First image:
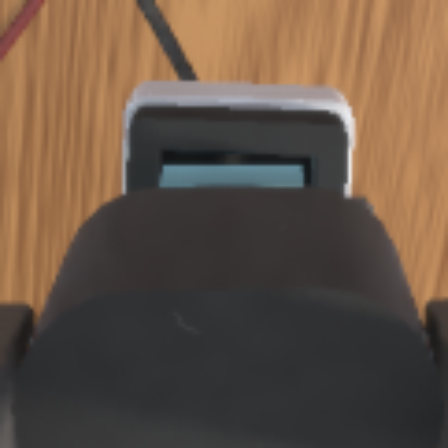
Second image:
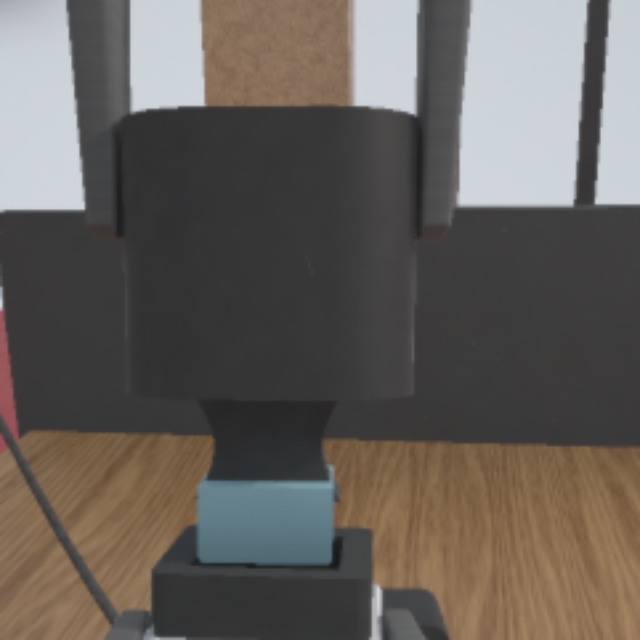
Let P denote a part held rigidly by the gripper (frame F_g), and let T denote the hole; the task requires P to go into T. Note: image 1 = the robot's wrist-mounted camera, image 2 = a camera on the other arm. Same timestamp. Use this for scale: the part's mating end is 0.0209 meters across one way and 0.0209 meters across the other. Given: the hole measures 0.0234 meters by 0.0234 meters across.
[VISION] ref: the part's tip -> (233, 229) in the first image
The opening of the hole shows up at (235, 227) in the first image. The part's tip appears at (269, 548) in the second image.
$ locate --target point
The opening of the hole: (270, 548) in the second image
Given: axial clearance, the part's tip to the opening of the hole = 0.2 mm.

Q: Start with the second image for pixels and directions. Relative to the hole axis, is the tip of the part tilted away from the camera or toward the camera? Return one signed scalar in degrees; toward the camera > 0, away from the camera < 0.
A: 0
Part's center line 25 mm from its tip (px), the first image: (231, 282)
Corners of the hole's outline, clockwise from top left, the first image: (161, 151), (314, 157), (307, 302), (157, 297)
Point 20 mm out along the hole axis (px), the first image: (234, 268)
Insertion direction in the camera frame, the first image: [-0.01, -0.18, 0.98]
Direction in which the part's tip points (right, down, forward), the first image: [-0.01, -0.18, 0.98]
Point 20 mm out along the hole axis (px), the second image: (271, 428)
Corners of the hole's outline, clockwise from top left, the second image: (212, 530), (344, 533), (338, 569), (188, 565)
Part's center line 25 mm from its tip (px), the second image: (269, 397)
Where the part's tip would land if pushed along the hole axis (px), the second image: (269, 548)
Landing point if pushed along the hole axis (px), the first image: (233, 228)
